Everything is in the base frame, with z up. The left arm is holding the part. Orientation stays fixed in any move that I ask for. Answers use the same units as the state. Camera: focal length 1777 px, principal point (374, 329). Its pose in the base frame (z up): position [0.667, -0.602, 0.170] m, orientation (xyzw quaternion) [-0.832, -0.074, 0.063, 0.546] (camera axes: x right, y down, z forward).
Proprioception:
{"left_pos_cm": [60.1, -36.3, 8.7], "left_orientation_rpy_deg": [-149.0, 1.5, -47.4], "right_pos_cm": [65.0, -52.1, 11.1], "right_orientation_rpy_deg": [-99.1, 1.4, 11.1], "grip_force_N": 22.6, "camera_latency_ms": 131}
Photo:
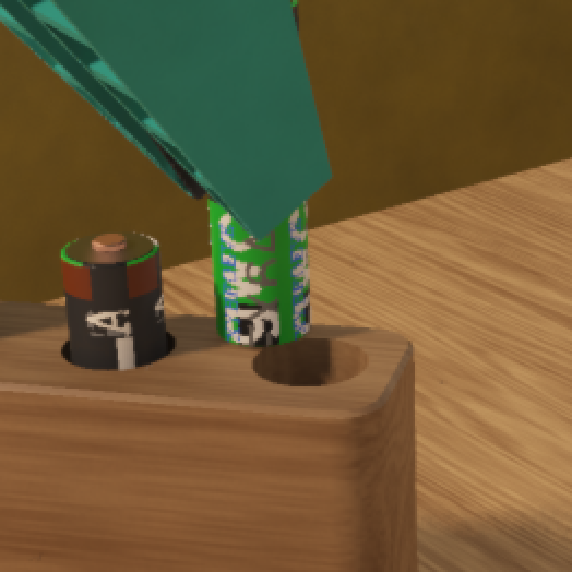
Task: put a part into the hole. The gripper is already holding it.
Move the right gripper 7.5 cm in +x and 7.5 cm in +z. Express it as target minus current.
[7.5, 0.0, 7.5]

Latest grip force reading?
22.6 N
